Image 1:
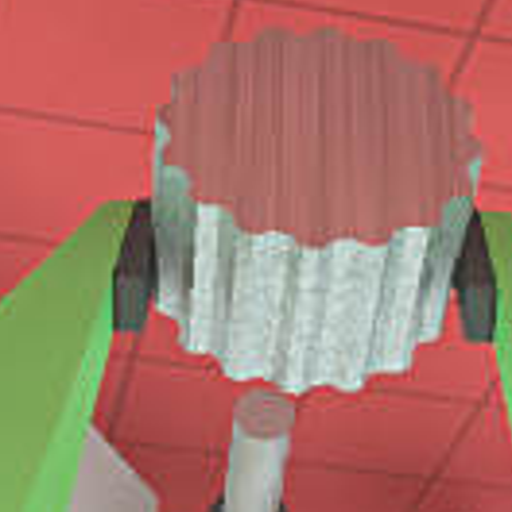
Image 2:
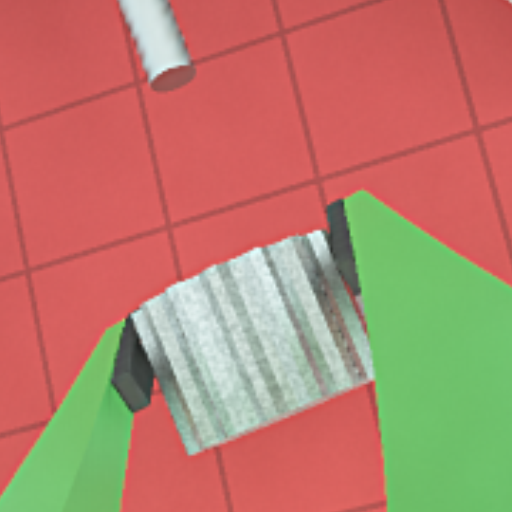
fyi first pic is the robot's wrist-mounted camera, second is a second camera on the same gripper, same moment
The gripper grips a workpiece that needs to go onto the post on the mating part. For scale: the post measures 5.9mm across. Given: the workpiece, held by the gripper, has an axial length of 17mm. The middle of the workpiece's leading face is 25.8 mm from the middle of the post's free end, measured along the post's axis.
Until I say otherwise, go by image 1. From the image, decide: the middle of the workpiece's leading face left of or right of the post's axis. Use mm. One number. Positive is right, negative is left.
1.5

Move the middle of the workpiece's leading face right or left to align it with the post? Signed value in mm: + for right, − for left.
-1.5

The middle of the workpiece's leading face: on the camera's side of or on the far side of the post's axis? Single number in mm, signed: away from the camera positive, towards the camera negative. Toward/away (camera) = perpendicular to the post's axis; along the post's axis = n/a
-0.5

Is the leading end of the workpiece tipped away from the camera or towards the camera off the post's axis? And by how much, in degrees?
9° towards

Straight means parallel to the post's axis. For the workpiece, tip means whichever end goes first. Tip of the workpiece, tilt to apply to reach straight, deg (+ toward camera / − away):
-9°
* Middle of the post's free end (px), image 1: (264, 414)
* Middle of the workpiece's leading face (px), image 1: (301, 276)
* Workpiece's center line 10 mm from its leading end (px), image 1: (312, 194)
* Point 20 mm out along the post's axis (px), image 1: (280, 305)
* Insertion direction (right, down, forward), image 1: [-0.10, 0.54, 0.84]
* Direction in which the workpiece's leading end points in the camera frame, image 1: [-0.11, 0.66, 0.74]
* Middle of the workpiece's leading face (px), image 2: (234, 275)
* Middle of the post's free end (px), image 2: (173, 78)
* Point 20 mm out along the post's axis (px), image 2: (230, 226)
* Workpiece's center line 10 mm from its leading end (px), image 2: (268, 355)
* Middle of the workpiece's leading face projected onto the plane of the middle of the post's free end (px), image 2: (161, 82)
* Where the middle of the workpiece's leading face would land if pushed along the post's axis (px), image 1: (278, 420)

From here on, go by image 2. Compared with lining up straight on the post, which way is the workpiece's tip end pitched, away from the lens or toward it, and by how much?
Toward the lens, 9°

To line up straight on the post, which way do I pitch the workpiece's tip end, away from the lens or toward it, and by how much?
Away from the lens, 9°

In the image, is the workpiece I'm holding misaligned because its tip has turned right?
No

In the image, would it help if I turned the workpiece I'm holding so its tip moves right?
Yes

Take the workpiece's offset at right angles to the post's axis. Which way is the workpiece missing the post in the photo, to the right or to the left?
It's missing it to the left.

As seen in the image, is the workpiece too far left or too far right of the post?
Too far left
